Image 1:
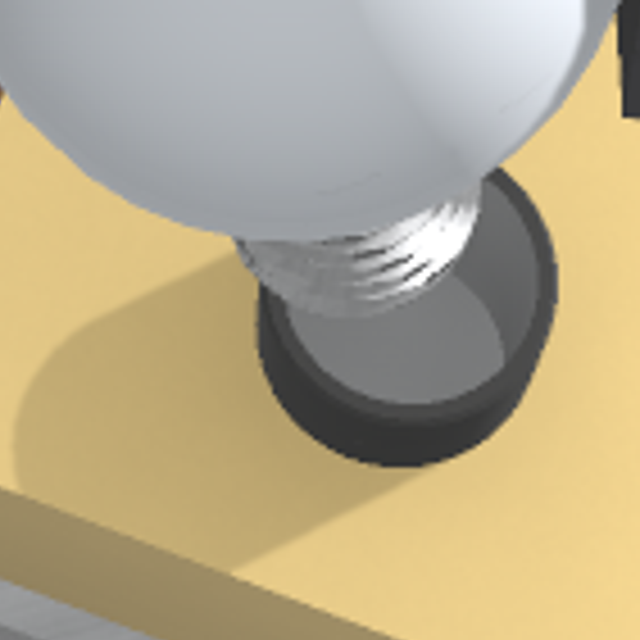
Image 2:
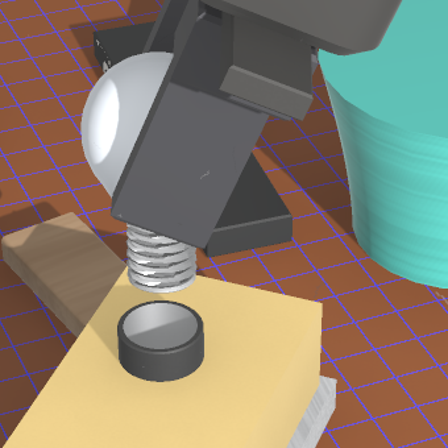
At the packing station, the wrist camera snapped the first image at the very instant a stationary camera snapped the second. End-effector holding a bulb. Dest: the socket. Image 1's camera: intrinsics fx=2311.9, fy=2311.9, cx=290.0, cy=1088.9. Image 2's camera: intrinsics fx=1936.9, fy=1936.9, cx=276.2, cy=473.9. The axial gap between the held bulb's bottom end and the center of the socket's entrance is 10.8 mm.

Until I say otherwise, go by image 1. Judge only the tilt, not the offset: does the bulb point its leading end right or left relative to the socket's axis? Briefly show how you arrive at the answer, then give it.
Leading end at x=354, y=199
20 mm back along its center line: x=324, y=43
If it were straight, that would be at x=379, y=42
The difference has a component of 54.9 px left
At about 17.64 px/mm, that's 54.9 / 17.64 = 3.1 mm
Its back end leans asin(3.1 / 20) = 9° that way, so its leading end points right
So: Right
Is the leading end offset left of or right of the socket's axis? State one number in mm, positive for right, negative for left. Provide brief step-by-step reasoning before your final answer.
Leading end at x=354, y=199, socket at x=410, y=277
Gap along the axis ≈ 10.8 mm
Pushed straight in, it lands at x=342, y=268
Its miss has a component of 68.1 px left
Scale that way ≈ 14.28 px/mm
Offset = 68.1 / 14.28 = 4.8 mm
So: -4.8
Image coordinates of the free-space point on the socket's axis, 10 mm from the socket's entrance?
x=425, y=215
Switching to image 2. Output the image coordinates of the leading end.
x=162, y=278
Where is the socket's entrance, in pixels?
x=160, y=325
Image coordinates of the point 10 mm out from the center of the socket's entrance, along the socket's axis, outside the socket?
x=159, y=292
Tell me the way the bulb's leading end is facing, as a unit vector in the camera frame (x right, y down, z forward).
[-0.01, 0.83, 0.55]
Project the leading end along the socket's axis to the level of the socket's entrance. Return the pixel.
x=163, y=313
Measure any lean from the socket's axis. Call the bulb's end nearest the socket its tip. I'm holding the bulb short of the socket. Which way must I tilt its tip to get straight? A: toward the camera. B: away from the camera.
B
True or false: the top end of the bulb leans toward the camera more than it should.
False
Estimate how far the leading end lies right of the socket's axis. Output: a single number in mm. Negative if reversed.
0.8
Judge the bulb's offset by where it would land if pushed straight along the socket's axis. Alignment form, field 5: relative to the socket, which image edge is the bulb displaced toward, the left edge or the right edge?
Right edge
